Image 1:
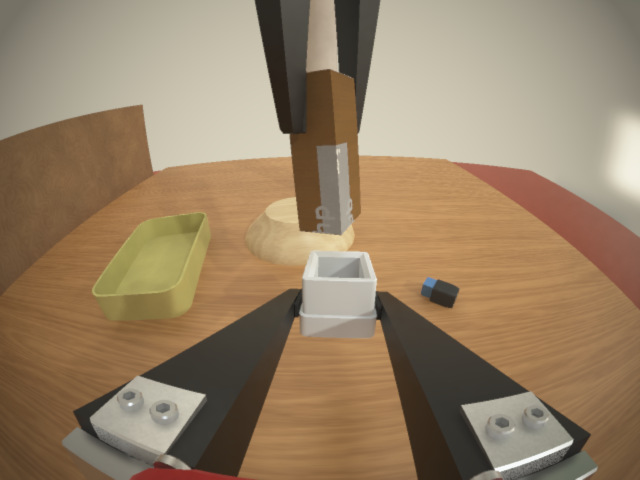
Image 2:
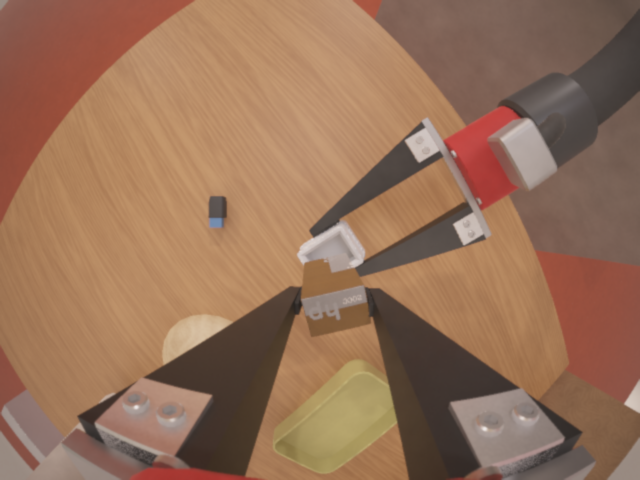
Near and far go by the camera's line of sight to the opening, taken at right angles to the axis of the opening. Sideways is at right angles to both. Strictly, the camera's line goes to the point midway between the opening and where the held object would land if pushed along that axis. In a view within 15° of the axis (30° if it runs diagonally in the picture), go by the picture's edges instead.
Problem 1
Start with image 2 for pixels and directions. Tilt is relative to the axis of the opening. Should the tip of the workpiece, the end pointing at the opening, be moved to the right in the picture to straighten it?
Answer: Yes
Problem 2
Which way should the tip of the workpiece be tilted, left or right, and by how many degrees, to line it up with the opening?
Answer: Right, 9 degrees
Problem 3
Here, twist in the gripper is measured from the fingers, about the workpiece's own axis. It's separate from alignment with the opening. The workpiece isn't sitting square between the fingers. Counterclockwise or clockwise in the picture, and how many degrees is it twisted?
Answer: Counterclockwise, 13°
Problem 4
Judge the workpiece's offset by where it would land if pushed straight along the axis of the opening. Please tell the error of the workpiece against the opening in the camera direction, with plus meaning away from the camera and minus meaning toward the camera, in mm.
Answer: +3.0 mm
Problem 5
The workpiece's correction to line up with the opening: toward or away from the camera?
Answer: Toward
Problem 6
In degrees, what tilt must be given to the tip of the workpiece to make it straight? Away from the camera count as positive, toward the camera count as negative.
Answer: -5°
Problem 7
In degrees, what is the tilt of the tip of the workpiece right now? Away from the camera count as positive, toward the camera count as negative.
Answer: +5°
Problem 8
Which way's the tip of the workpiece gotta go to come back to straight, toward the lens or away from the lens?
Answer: Toward
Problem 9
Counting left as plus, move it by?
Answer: 2.3 mm
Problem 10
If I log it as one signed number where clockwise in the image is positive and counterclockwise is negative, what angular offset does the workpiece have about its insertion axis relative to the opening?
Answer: 21°
